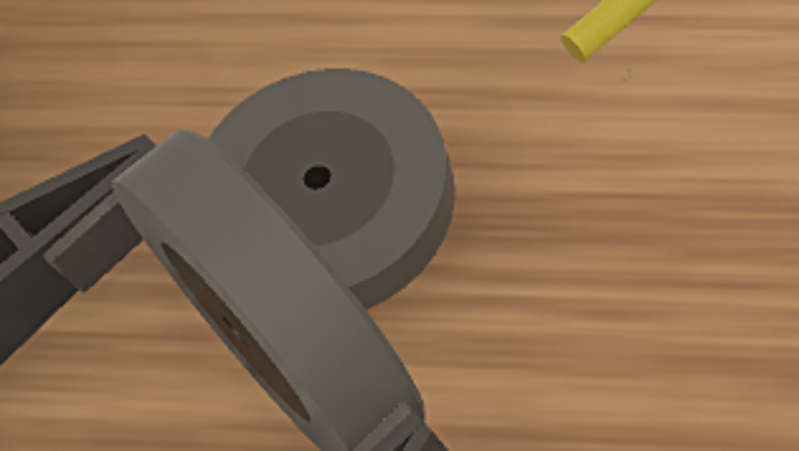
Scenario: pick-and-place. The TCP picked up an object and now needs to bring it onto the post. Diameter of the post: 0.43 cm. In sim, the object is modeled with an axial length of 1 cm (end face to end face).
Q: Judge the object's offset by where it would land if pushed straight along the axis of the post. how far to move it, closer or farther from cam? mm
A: closer, 5.3 mm
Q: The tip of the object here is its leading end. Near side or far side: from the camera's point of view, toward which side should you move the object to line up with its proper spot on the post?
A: Near side
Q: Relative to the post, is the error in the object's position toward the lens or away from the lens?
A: Away from the lens
